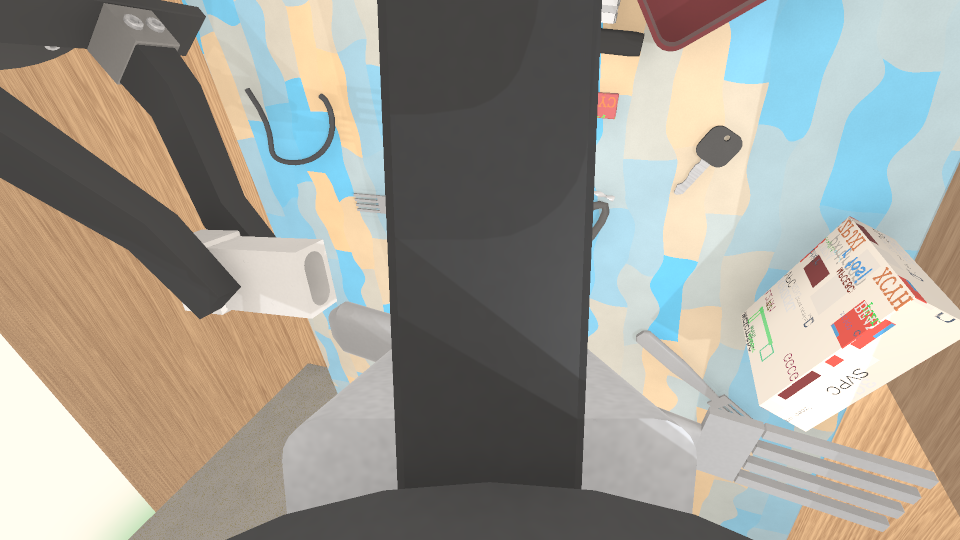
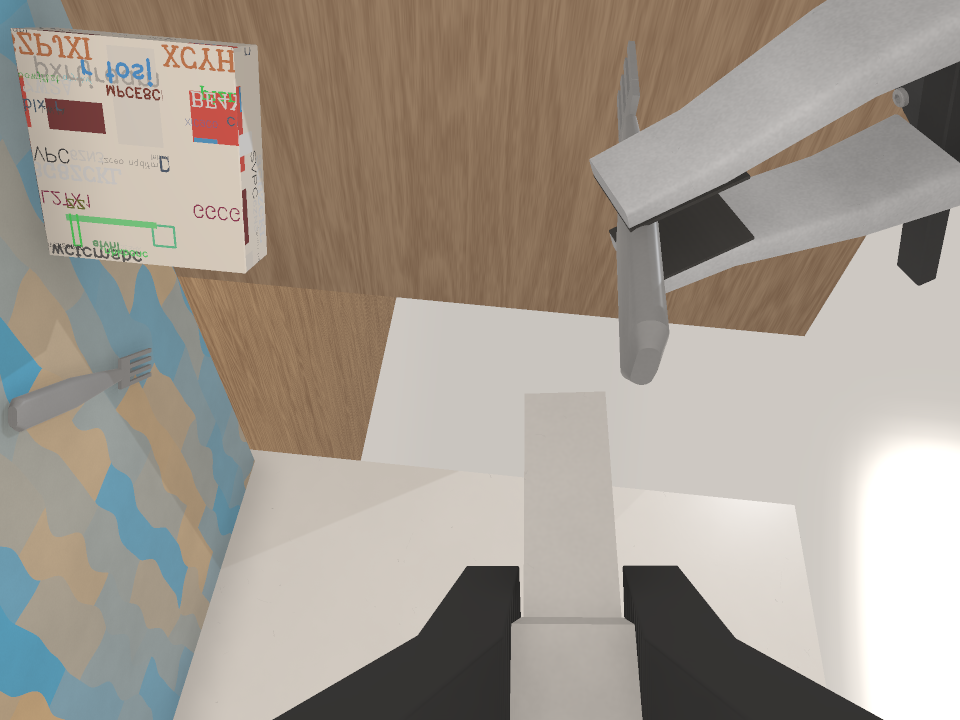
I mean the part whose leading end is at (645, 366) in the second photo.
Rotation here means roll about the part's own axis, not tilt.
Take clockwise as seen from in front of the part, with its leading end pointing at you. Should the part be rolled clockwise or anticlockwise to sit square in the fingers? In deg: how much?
anticlockwise, 22°

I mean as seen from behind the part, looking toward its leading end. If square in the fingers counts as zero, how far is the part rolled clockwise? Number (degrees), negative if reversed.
-22

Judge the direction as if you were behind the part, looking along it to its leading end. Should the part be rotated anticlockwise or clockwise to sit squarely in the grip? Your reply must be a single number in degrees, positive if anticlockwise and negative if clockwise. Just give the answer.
-22

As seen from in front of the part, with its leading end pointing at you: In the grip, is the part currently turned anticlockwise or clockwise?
clockwise
